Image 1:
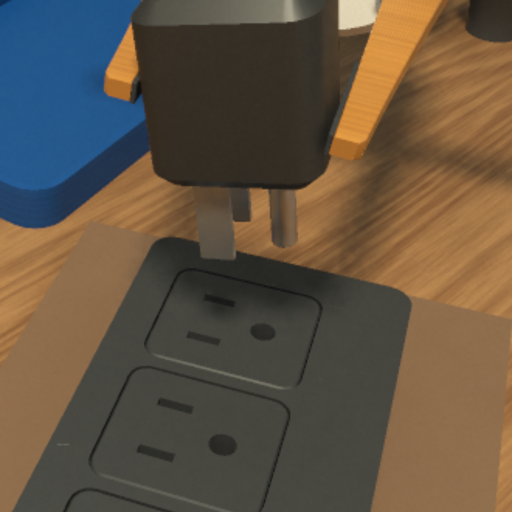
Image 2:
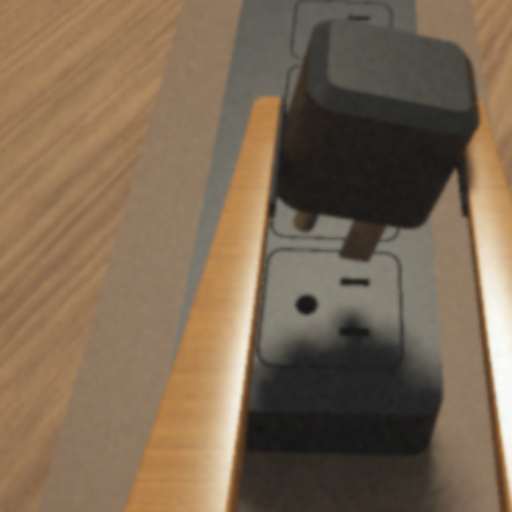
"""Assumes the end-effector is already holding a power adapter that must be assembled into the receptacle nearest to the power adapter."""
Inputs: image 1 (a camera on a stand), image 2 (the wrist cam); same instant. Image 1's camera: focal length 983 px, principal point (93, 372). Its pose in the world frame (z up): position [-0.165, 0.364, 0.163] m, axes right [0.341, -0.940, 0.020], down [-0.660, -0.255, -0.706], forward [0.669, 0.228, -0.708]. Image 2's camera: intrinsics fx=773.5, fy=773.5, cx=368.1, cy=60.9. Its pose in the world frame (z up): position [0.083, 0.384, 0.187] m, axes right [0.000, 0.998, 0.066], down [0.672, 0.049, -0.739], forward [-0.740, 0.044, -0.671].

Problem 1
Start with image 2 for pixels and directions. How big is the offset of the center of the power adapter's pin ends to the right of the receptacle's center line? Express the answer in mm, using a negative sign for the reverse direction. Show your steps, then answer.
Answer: Tip at (330, 228), receptacle at (332, 305)
Gap along the axis ≈ 24.9 mm
Pushed straight in, it lands at (327, 292)
Its miss has a component of 5.9 px to the left
Scale that way ≈ 4.31 px/mm
Offset = 5.9 / 4.31 = 1.4 mm
Final answer: -1.4

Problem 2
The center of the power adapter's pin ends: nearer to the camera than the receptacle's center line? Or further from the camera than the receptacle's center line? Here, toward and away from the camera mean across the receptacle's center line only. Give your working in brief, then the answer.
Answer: Image 2: tip at (330, 228), receptacle at (332, 305)
Image 1: tip at (253, 240), receptacle at (235, 325)
Let g be the gap along the axis, d the offset away from image 2's camera, and s the offset to the right in image 2
s ≈ -1.4 mm
In image 2 it looks 15.5 mm out along the axis: 0.5 g + 0.86 d + 0.01 s = 15.5
In image 1 it looks 16.3 mm out along the axis: 0.75 g - 0.66 d + 0.1 s = 16.3
Solving: g = 25.0 mm, d = 3.5 mm
Final answer: Further

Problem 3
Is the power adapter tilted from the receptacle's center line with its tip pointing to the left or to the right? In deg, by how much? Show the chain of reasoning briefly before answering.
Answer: Tip at (330, 228)
30 mm back along its center line: (368, 137)
If it were straight, that would be at (336, 133)
The difference has a component of 32.9 px to the right
At about 5.37 px/mm, that's 32.9 / 5.37 = 6.1 mm
Its rear end leans asin(6.1 / 30) = 12° that way, so its tip points to the left
Final answer: Left, 12°
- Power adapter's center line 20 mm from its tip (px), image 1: (246, 145)
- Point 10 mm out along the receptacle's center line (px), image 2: (333, 281)
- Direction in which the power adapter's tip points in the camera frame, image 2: [-0.27, 0.71, 0.65]
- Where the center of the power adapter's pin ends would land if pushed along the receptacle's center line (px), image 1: (237, 337)

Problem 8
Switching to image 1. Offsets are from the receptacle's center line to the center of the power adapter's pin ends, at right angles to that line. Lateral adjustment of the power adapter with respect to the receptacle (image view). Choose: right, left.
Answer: Left

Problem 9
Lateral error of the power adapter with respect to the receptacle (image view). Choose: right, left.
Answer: Right
